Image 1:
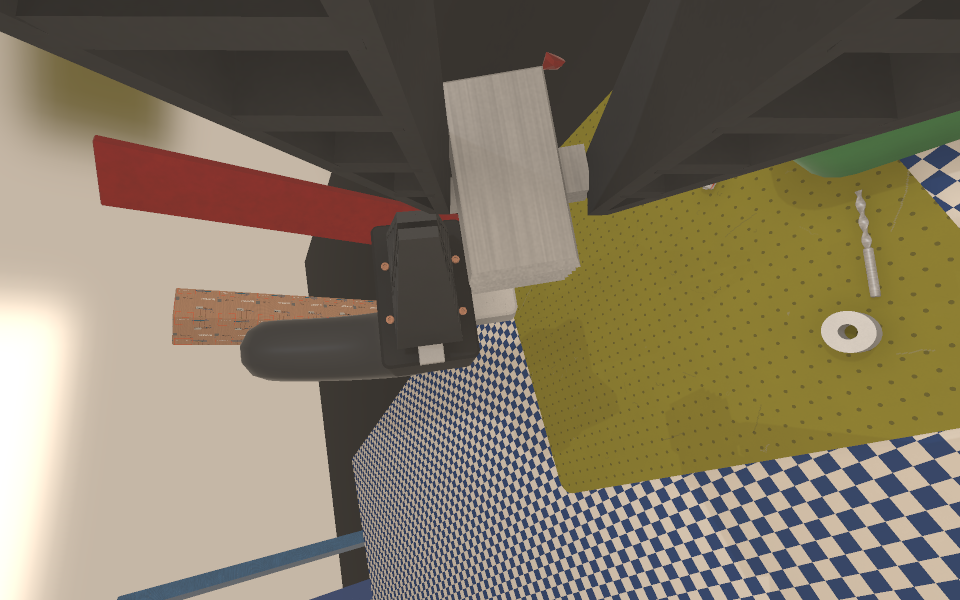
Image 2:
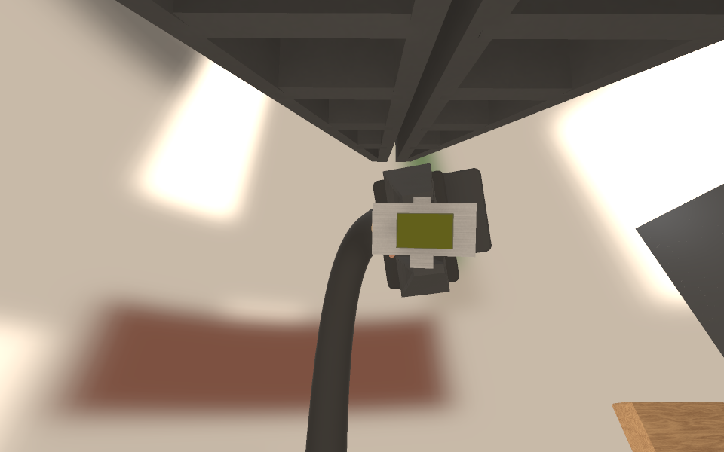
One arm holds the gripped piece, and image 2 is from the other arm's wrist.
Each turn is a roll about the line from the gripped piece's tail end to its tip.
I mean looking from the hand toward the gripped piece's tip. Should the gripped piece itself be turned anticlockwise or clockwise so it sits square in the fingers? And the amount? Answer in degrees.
9 degrees clockwise
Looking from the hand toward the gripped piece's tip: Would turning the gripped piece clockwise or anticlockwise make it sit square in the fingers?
clockwise
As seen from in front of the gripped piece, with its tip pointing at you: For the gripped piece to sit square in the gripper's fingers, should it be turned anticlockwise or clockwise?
anticlockwise
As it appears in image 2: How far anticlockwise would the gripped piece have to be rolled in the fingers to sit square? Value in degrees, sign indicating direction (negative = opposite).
+9
